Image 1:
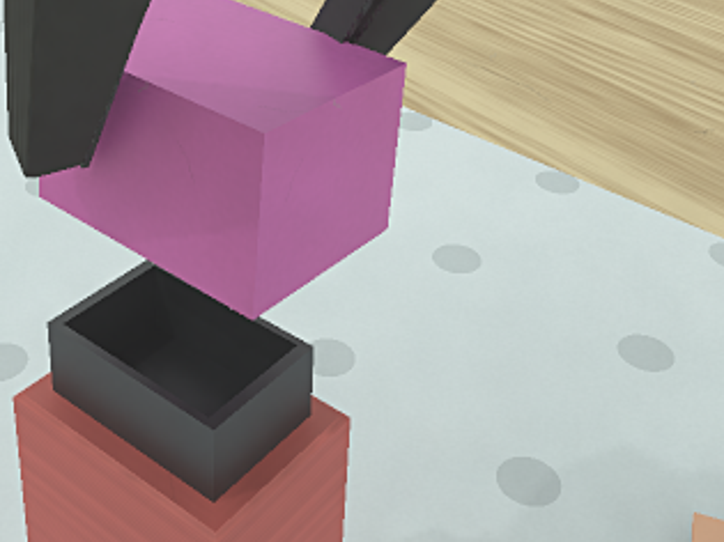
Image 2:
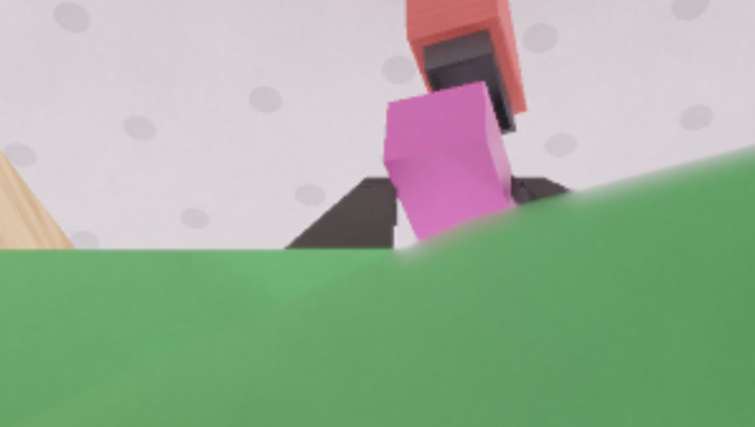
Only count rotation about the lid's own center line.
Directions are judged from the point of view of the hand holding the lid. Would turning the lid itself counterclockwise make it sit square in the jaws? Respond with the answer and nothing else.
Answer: no
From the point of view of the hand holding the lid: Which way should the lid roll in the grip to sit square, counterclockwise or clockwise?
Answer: clockwise
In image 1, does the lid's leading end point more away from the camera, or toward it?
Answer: away
